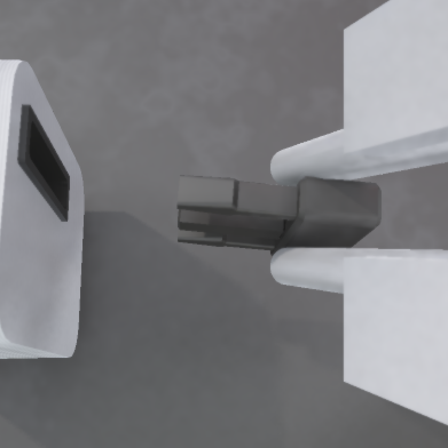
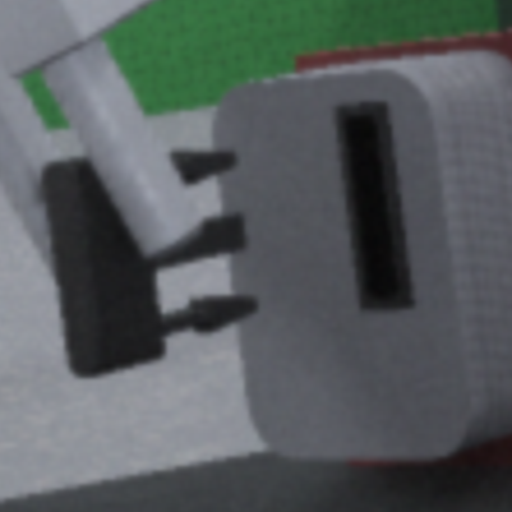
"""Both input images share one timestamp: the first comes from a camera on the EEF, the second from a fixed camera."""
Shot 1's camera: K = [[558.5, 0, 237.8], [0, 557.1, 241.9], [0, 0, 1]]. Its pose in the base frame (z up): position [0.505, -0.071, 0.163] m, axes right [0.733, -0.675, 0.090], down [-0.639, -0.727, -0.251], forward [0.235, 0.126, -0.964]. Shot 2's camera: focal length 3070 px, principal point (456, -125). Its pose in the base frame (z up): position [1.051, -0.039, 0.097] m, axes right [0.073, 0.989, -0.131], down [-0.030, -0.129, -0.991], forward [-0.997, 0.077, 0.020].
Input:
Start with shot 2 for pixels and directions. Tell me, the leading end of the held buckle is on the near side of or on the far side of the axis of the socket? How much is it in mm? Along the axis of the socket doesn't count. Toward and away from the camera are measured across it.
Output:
far side, 8.7 mm
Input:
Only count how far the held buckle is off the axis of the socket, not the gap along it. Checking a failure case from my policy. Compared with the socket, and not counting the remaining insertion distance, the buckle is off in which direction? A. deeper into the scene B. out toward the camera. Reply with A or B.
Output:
A
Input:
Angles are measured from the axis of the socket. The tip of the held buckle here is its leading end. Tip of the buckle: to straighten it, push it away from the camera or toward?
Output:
Away
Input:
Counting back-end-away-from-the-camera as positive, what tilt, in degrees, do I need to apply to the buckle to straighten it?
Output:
-5 degrees
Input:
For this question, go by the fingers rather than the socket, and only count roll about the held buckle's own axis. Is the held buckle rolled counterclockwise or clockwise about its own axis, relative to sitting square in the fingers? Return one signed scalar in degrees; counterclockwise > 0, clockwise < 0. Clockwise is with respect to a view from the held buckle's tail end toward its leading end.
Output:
-14
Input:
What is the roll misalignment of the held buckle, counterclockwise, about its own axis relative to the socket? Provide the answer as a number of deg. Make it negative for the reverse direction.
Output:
0
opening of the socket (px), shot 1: (51, 170)
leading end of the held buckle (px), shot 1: (178, 211)
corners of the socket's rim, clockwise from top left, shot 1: (31, 118), (68, 182), (66, 211), (28, 156)
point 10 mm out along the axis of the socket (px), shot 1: (100, 171)
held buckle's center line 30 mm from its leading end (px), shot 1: (321, 225)
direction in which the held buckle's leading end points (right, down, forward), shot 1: [-0.99, -0.09, -0.08]
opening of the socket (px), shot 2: (371, 207)
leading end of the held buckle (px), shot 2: (235, 231)
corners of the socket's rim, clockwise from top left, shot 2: (343, 116), (375, 113), (400, 298), (367, 300)
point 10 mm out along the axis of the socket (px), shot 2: (335, 215)
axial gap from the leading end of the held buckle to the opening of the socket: 26.3 mm
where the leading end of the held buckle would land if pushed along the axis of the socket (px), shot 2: (332, 208)
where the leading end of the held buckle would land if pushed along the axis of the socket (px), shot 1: (48, 211)
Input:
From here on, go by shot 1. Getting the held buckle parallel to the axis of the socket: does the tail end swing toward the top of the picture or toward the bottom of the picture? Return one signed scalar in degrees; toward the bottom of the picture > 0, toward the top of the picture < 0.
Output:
-5
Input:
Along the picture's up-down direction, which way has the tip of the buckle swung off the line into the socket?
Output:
Upward
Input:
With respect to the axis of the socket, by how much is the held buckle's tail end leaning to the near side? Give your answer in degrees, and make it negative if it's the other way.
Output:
1
